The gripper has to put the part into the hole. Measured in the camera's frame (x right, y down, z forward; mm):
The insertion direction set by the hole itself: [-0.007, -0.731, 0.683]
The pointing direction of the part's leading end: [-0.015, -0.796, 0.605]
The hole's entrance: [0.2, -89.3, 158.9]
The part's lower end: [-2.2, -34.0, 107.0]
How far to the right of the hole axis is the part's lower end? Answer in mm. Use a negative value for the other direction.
-2.9

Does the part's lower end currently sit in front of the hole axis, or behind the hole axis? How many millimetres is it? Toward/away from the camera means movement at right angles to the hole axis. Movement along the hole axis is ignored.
0.1 mm in front

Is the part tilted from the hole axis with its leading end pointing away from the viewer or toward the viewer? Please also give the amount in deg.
5.8° toward

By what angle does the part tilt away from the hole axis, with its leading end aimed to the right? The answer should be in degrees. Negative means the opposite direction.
-0.5
